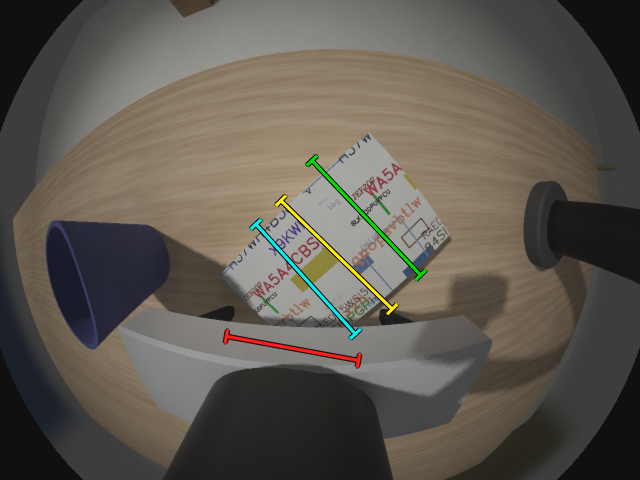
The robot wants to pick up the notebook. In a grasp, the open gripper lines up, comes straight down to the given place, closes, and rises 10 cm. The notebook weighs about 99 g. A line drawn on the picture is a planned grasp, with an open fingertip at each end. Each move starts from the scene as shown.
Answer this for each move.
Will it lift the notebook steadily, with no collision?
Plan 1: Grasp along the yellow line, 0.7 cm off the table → Yes.
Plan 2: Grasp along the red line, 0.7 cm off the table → No.
